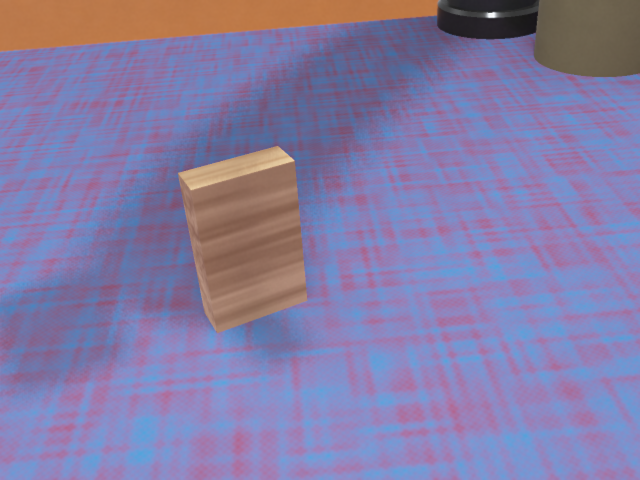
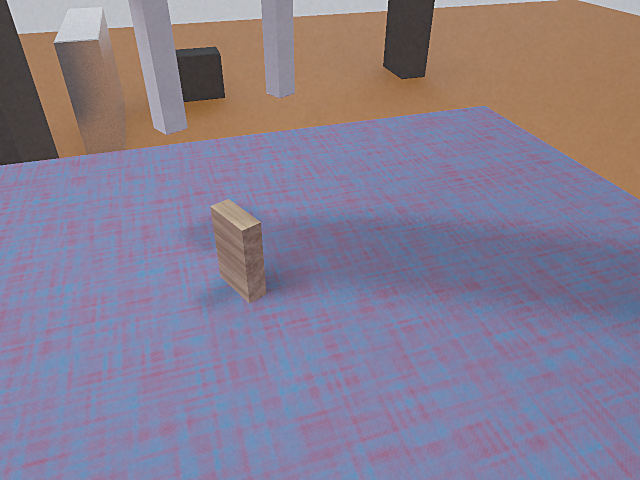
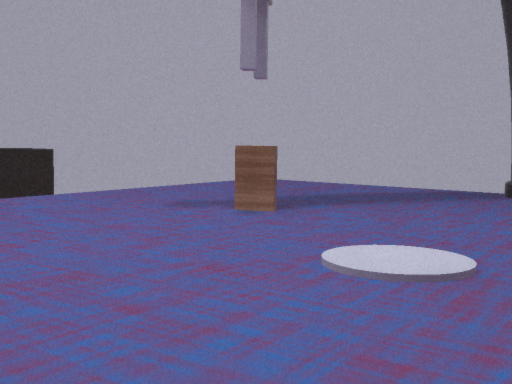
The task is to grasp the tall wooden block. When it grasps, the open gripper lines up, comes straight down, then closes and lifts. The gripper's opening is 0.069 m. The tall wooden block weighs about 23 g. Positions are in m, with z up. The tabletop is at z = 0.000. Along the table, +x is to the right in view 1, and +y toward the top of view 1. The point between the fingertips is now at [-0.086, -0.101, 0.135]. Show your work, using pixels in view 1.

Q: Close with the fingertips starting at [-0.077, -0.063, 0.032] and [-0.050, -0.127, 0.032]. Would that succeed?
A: Open fingertips: [259, 188] and [320, 269]
Their height above the table: 0.032 m
Way in: clear.
The fingers overlap it by 0.032 m from their tips.
Width at the pads: 0.015 m
Once gripped, the pads press on it head-on.
Weight: about 23 g
Center of mass: [246, 241], 0.017 m horizontally from the middle of where it's gripped
The pads can hold that.
Answer: Yes.
